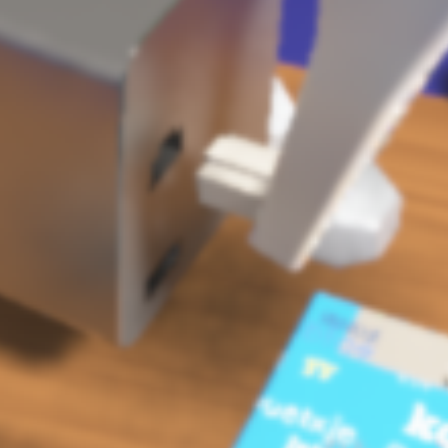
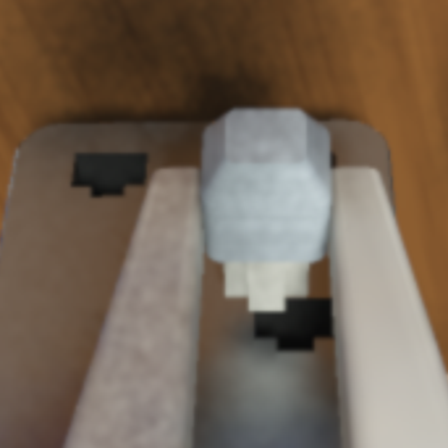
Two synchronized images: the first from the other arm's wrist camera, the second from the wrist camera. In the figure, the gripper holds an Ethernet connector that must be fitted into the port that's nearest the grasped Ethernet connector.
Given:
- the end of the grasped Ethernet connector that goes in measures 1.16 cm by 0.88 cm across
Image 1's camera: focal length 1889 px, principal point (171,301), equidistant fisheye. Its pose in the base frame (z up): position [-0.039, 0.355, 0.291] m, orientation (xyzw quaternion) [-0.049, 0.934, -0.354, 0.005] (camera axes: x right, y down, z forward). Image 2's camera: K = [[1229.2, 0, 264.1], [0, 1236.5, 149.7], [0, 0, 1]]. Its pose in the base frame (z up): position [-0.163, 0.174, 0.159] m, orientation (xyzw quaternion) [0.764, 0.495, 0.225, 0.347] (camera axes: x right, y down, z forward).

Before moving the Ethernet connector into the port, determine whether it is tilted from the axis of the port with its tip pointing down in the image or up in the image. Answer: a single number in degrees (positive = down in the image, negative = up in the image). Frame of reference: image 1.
3

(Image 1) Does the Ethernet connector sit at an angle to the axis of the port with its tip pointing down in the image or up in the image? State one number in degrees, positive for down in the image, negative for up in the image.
3

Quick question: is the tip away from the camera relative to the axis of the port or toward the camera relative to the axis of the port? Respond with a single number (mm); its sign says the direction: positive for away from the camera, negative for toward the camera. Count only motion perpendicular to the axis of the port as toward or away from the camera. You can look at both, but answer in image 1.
4.4

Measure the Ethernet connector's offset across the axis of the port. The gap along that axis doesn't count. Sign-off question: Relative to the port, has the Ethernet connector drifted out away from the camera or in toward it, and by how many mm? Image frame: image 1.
Out away from the camera, 4.4 mm

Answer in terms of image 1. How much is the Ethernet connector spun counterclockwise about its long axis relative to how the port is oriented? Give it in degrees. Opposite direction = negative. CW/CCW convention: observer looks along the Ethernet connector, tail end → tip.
0

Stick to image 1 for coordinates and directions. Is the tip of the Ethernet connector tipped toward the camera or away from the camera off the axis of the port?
away
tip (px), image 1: (213,168)
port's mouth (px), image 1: (166,158)
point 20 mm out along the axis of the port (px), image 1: (267,199)
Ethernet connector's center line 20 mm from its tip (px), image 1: (314,201)
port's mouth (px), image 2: (295,318)
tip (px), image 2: (266,277)
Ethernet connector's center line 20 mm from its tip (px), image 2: (266,200)
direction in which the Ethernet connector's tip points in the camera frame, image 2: [0.00, 0.59, 0.81]
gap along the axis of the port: 7.3 mm
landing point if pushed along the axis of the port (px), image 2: (267,305)
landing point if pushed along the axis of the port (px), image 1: (177,153)

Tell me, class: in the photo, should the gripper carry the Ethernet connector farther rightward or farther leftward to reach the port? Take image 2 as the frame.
It should carry it farther rightward.

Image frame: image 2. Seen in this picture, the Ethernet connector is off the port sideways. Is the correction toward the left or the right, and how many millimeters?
Toward the right, 4.1 mm

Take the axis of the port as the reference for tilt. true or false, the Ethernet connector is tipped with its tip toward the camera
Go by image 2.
false
